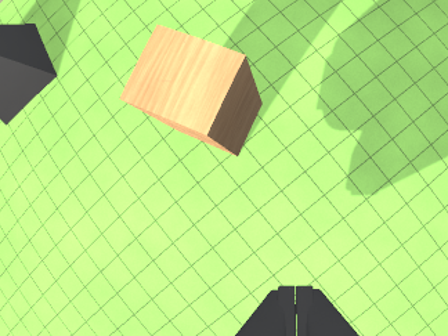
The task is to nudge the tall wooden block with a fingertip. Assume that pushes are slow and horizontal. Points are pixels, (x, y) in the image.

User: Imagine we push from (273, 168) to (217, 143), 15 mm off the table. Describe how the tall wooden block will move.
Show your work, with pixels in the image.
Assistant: In the image, it goes mostly left.
The center of mass is at (203, 100). Projected to the push's height, it's at (212, 110).
The push's line passes below the center of mass.
Pushing left, below the center of mass, turns it clockwise.
Answer: It slides, and turns clockwise by about 35° (seen from above).
